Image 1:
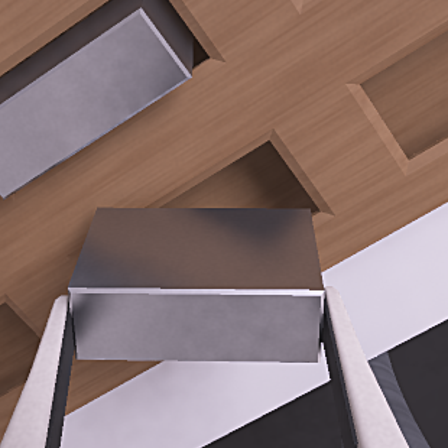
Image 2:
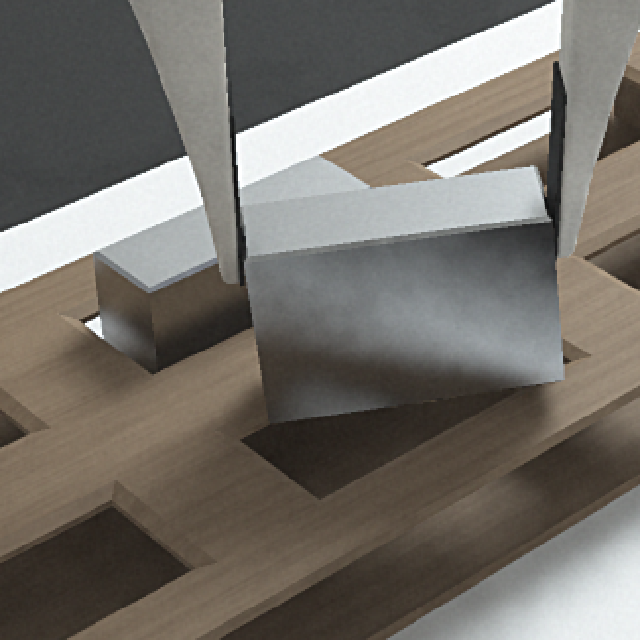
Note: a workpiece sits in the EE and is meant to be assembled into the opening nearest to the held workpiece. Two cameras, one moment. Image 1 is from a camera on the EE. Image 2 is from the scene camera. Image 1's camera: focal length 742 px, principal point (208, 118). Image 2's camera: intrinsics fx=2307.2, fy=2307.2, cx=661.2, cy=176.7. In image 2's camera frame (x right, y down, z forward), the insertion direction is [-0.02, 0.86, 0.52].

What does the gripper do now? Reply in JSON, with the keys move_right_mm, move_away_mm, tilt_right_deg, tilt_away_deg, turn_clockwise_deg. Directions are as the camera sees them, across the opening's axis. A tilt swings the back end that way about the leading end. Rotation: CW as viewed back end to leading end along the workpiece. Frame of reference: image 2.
{"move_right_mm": -0.9, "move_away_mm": -0.9, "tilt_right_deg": 3, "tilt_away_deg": 0, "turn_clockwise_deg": -33}
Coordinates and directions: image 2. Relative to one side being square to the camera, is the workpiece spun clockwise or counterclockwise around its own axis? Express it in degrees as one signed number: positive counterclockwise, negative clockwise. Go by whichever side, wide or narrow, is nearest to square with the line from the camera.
2
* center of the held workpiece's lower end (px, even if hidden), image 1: (203, 238)
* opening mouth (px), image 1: (199, 236)
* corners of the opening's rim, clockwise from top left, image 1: (79, 258), (269, 142), (321, 214), (135, 321)
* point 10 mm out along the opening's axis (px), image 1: (198, 266)
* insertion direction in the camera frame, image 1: [-0.01, -0.39, 0.92]
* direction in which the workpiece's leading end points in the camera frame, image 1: [0.04, -0.38, 0.92]
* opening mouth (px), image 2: (407, 392)
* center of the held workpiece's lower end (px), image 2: (413, 375)
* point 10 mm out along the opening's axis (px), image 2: (404, 331)
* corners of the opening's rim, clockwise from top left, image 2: (234, 430), (485, 302), (572, 355), (319, 494)
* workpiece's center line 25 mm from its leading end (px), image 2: (395, 219)
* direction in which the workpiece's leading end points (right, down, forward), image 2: [0.04, 0.86, 0.52]
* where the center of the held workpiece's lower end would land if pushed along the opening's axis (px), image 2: (413, 388)
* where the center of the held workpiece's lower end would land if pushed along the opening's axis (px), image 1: (203, 233)
